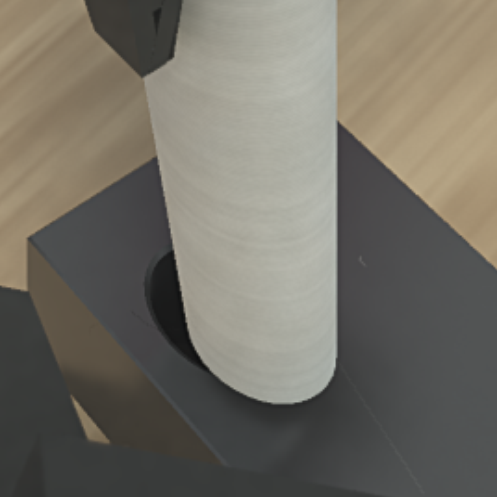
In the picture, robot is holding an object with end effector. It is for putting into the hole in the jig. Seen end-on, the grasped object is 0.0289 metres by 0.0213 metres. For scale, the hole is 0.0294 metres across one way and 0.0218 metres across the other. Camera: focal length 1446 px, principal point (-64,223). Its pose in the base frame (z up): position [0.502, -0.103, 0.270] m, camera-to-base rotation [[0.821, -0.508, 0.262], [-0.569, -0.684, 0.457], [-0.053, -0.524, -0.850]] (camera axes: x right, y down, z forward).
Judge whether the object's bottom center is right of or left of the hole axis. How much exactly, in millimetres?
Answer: Right, 7.7 mm
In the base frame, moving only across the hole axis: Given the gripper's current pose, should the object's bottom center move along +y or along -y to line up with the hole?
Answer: +y
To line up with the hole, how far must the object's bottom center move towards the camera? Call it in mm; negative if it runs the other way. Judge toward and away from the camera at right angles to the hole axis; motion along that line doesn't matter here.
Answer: -5.5
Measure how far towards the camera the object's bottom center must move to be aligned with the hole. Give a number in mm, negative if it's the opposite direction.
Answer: -5.5
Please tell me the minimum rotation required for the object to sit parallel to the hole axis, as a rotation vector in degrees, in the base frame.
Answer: [7, 7, 0]
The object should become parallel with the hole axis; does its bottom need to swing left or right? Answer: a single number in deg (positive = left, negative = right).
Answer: 9.9
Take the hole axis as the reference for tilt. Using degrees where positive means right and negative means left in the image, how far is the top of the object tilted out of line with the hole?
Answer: -9.9°
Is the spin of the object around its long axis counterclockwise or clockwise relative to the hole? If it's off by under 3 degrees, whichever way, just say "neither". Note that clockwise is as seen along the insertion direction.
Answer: neither
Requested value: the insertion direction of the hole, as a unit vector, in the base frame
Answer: [0.00, 0.00, -1.00]
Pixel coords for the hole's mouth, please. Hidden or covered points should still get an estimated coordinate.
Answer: (221,307)
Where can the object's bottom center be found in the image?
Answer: (260,337)
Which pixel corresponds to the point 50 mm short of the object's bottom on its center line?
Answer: (245,174)
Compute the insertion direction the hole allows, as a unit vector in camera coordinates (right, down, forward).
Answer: [0.05, 0.52, 0.85]
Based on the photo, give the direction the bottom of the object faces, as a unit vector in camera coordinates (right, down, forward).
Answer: [0.23, 0.53, 0.82]
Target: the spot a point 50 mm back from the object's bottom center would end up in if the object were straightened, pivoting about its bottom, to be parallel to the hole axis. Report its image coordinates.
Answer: (308,176)
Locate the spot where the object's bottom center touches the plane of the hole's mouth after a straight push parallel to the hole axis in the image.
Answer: (257,346)
